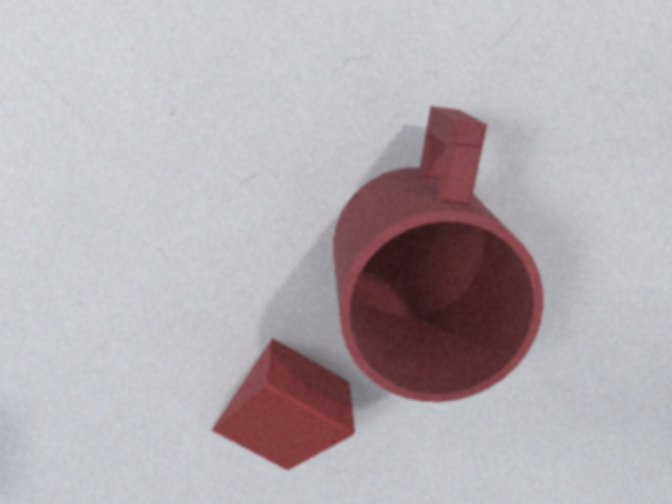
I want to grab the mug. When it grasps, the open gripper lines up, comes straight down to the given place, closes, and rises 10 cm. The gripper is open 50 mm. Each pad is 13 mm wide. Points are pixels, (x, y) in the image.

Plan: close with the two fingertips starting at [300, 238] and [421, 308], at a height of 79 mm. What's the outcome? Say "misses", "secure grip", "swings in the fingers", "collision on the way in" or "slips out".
secure grip
